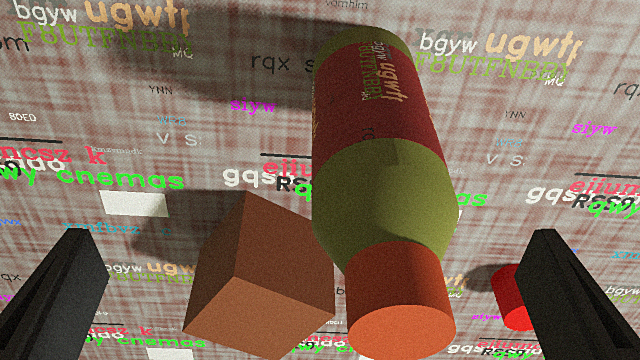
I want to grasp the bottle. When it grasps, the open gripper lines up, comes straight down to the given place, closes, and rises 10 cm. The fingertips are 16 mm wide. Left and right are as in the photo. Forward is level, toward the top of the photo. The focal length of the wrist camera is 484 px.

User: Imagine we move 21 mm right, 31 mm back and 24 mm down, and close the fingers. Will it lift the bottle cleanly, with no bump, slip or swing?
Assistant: Yes

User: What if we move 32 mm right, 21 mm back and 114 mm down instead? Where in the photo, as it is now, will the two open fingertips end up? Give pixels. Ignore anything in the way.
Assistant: (282, 72) and (497, 73)

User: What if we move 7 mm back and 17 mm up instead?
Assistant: (82, 344) and (540, 343)
